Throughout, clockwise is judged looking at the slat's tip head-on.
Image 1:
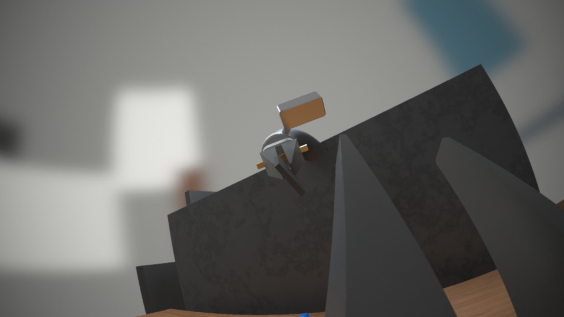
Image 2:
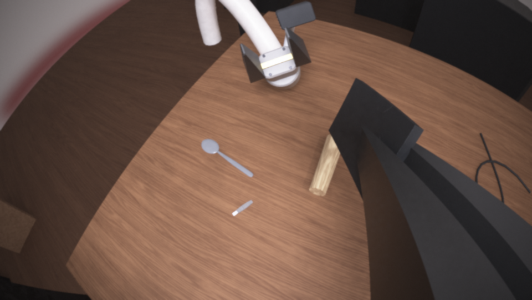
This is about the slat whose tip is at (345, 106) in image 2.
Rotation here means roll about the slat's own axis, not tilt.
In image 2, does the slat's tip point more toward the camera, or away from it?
Away

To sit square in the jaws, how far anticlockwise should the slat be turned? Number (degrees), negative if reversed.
-21
